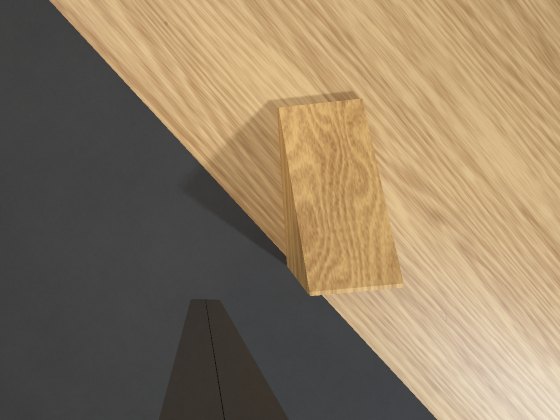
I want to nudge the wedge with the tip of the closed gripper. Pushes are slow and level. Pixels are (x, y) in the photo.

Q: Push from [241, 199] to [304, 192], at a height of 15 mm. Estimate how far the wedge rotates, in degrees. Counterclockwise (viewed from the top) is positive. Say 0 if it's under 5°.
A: -11

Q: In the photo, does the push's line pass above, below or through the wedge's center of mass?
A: Above it

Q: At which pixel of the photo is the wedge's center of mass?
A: [332, 213]

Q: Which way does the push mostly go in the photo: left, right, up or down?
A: right
